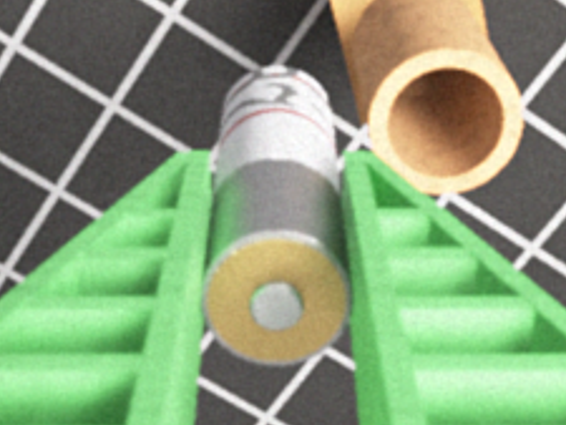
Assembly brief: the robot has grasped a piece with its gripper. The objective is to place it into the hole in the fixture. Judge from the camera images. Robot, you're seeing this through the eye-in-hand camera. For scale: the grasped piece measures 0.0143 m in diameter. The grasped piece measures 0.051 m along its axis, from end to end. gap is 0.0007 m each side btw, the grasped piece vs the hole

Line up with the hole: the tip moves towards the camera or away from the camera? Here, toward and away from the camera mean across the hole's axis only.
away
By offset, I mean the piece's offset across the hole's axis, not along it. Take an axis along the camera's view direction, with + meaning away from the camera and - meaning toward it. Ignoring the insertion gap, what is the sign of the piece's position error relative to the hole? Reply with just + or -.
-
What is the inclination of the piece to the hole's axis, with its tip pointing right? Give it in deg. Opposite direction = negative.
0
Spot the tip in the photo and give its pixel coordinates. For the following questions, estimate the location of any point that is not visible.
x=276, y=117
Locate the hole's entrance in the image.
x=445, y=123
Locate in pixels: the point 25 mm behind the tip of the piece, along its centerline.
x=276, y=194
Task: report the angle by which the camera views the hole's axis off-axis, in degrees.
22
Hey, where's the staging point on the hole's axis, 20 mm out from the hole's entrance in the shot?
x=468, y=182
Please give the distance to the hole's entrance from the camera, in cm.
15.6 cm
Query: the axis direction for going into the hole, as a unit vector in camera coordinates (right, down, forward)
[0.00, -0.43, 0.90]
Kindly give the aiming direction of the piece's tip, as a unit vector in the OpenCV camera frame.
[0.00, -0.43, 0.90]
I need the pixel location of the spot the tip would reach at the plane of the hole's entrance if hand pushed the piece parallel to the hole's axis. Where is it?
x=276, y=115
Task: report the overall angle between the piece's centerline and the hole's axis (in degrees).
0
